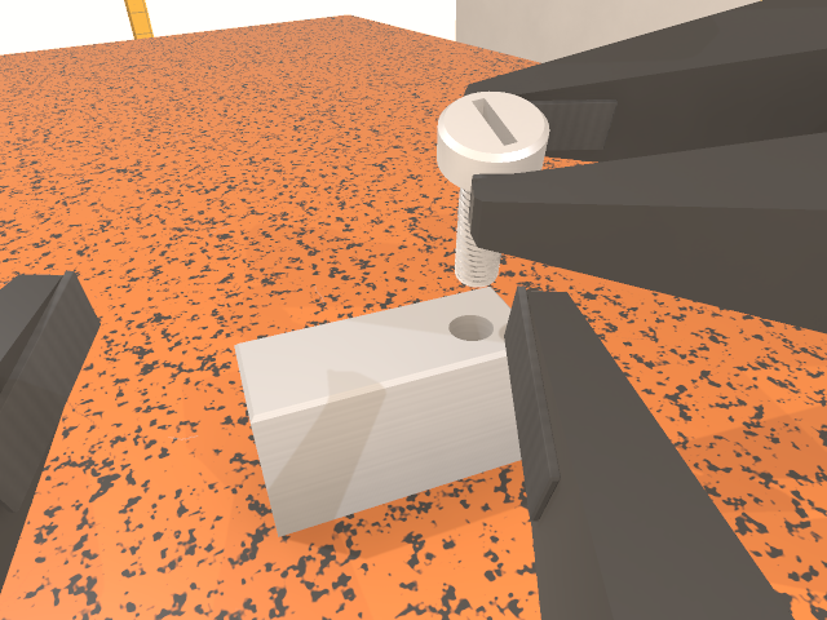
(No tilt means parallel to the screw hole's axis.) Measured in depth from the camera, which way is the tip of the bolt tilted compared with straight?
Away from the camera
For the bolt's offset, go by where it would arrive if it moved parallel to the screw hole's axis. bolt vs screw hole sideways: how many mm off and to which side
1 mm, right
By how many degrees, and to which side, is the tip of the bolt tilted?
3° to the left
